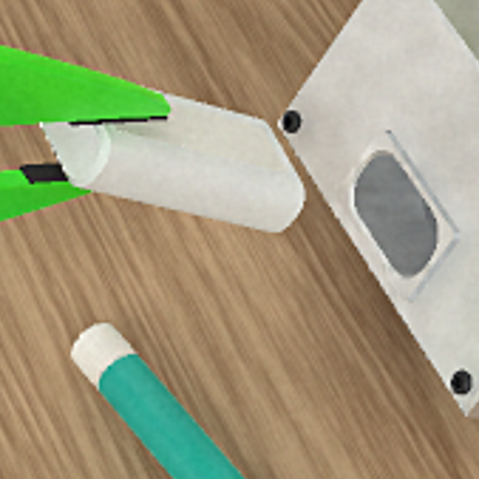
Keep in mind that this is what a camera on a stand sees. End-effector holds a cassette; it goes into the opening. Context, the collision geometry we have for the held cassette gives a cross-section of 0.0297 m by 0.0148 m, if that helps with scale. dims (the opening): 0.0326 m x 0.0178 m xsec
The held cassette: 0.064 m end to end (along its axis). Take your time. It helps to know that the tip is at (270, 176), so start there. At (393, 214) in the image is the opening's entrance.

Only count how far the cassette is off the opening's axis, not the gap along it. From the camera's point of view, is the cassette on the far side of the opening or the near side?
The far side
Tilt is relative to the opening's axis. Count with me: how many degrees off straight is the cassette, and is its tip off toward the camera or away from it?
4 degrees, away from the camera.
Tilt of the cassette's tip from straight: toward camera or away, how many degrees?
Away, 4°
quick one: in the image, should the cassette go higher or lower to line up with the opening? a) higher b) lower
b
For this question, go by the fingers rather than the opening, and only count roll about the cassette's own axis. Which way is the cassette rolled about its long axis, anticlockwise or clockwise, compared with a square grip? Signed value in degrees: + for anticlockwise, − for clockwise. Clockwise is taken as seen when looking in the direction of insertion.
0
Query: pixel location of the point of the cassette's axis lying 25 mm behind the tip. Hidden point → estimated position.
(193, 157)
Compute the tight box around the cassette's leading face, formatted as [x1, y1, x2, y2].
[238, 127, 303, 226]
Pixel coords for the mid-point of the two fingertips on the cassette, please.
(141, 139)
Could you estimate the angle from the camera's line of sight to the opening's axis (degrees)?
46
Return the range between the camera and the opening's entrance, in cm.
66.2 cm
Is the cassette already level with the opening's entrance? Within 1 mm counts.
no
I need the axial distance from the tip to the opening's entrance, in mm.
34
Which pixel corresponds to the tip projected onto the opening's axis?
(287, 200)
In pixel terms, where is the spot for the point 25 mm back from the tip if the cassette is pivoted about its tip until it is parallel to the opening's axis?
(187, 165)
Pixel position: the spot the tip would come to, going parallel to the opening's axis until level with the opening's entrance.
(375, 190)
